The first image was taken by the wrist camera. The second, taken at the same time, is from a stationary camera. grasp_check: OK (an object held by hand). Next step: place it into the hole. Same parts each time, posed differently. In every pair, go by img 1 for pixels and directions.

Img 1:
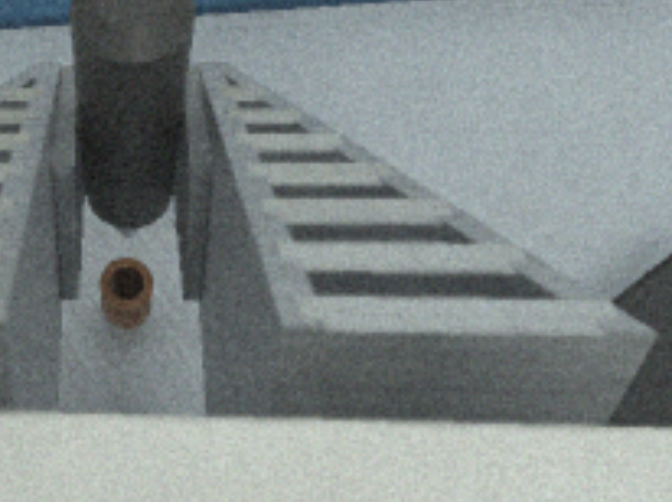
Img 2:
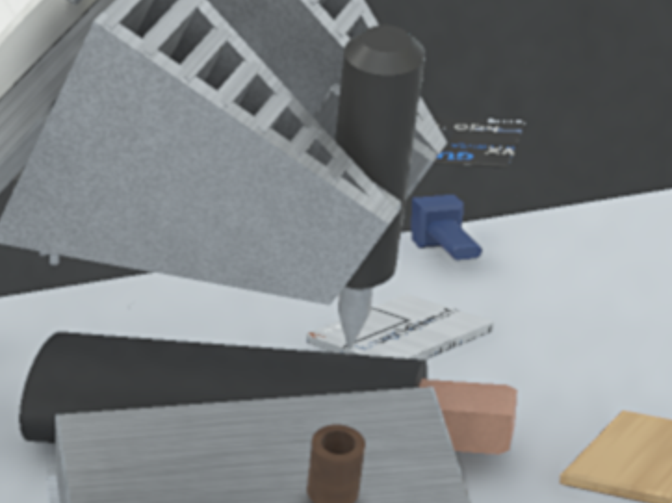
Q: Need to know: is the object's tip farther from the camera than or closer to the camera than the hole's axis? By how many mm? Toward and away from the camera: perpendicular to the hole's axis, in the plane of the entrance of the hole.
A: 0.0 mm

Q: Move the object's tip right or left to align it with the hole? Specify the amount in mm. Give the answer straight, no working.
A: 0.0 mm

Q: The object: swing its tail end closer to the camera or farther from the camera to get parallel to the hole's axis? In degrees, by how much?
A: 0°

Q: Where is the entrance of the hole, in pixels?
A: (126, 283)

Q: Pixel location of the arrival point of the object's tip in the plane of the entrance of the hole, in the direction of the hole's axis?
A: (126, 283)

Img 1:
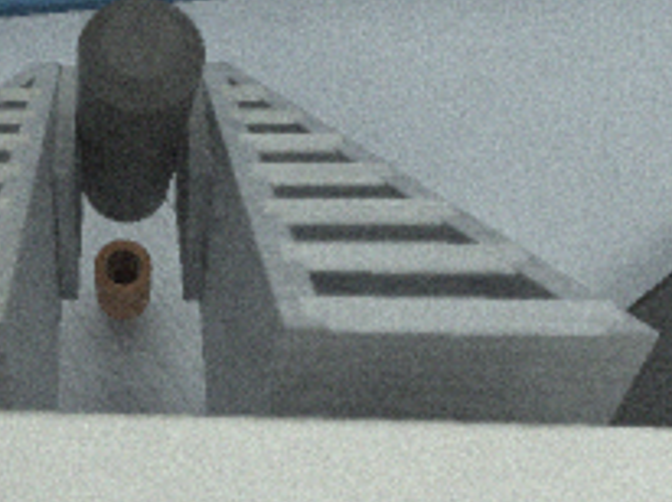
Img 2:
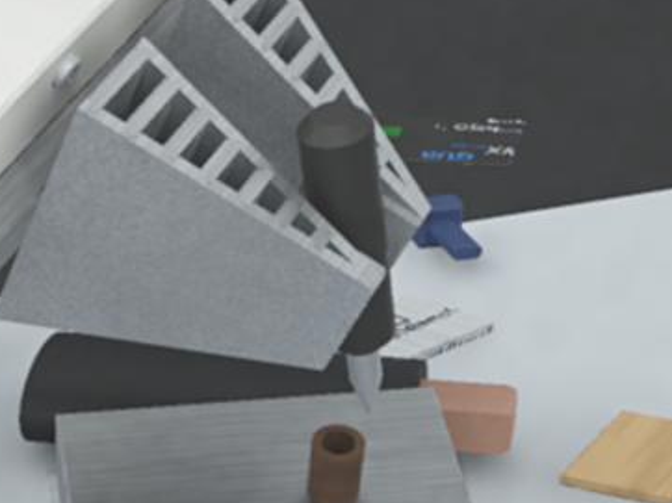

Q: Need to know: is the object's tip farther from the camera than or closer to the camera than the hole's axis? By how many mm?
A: farther, 4.3 mm

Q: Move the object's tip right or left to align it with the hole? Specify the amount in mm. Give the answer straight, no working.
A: right, 0.2 mm

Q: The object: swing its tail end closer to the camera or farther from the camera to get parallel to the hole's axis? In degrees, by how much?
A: farther, 11°

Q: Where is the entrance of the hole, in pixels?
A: (123, 266)

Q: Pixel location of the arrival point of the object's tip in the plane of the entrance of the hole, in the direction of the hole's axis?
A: (121, 238)

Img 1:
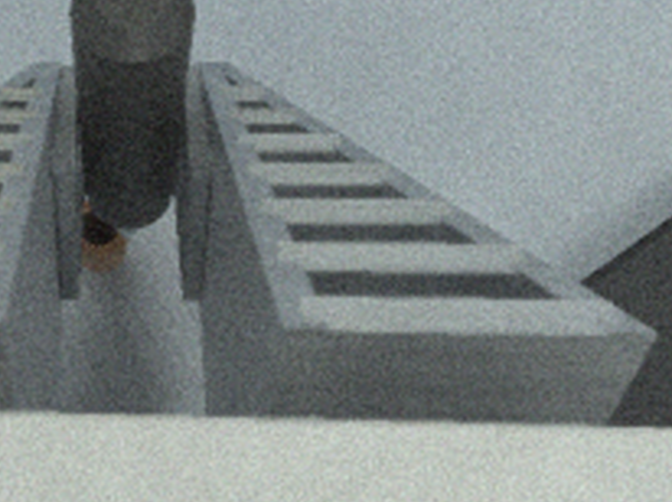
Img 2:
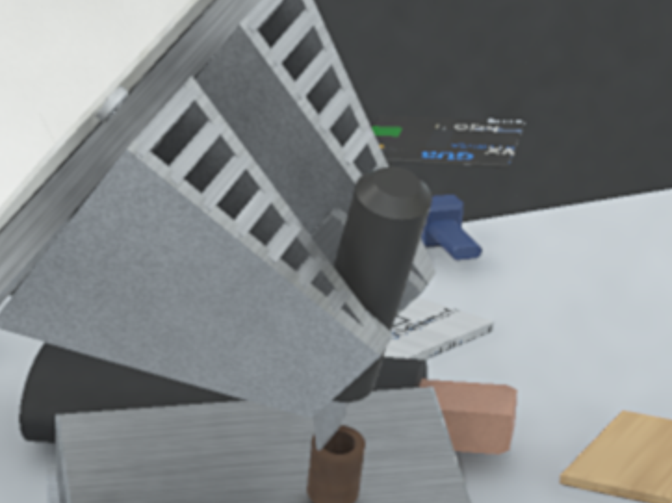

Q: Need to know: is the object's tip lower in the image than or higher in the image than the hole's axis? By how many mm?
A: lower, 1.8 mm

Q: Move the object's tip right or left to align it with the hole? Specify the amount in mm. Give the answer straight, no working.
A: left, 3.8 mm

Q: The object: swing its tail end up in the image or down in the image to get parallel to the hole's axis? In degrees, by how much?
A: down, 7°

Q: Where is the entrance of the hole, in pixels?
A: (98, 226)

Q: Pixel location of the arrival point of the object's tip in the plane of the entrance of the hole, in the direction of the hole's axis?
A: (127, 239)
